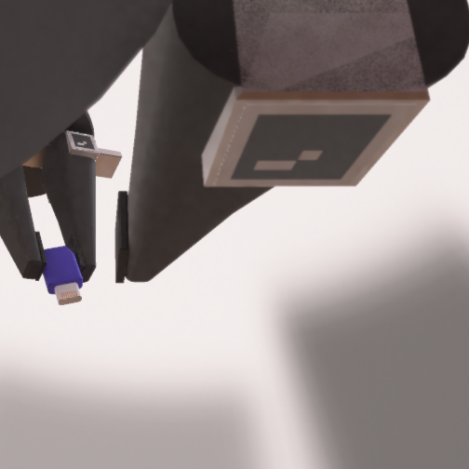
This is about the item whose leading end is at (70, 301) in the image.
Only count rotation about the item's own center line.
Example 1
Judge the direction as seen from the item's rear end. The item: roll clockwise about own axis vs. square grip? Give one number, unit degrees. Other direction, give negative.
19.5
